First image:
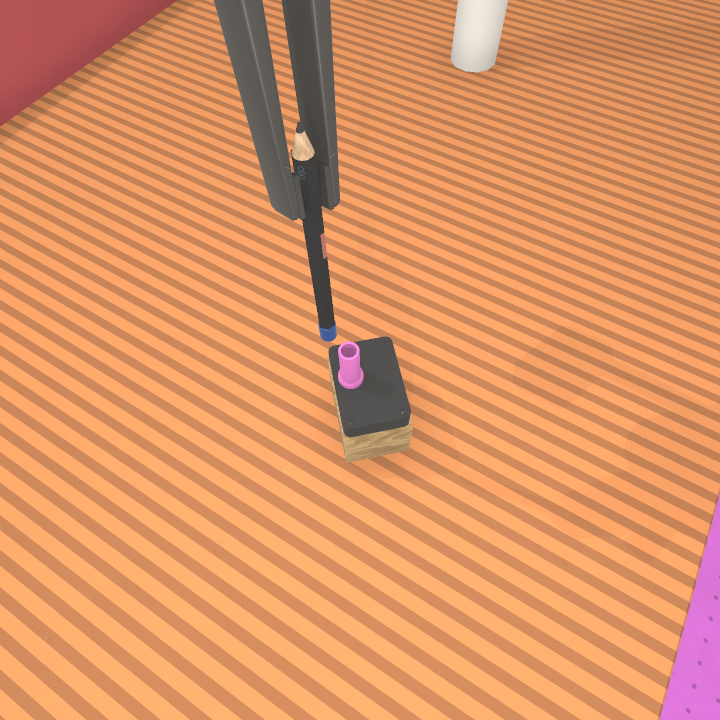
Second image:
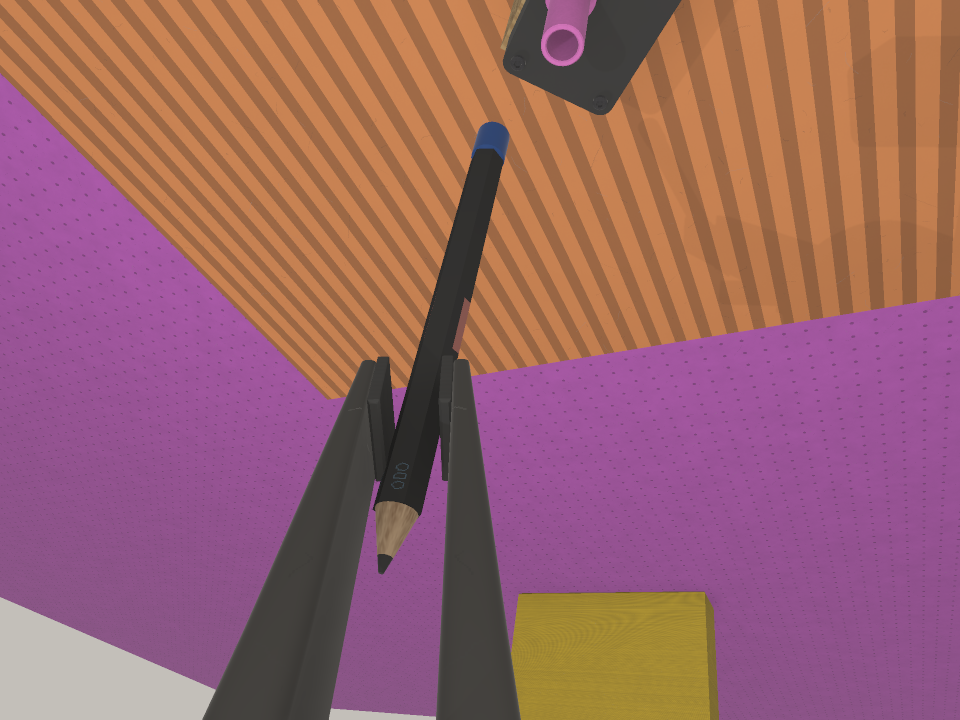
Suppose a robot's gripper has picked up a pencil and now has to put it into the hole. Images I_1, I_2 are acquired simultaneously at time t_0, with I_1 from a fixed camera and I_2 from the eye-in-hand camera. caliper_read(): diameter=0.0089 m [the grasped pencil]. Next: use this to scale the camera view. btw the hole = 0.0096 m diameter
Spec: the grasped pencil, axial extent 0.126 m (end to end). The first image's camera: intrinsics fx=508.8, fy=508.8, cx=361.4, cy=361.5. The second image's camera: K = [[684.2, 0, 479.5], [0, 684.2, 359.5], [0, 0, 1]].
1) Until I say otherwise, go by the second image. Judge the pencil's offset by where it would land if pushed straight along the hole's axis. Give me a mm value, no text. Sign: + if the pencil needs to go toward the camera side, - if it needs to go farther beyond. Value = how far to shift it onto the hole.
8

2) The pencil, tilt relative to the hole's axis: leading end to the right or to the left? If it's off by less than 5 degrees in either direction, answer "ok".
ok
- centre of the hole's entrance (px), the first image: (348,350)
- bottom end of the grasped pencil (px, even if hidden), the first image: (328,335)
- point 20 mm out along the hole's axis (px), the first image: (347,332)
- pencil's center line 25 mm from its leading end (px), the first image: (324,308)
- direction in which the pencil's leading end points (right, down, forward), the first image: [0.02, 0.48, 0.88]
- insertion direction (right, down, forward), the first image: [0.02, 0.48, 0.88]
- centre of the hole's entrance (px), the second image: (562,46)
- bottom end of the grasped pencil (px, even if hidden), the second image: (494,134)
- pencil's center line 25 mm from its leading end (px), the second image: (479,190)
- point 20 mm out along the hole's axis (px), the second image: (556,80)
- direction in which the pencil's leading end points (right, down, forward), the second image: [0.16, -0.77, 0.61]
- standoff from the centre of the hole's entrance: 39 mm
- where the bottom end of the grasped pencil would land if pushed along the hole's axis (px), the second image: (512,62)
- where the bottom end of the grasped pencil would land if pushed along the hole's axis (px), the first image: (333,370)

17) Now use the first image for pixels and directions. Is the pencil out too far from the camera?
No

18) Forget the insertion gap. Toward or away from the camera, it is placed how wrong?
Too much toward the camera
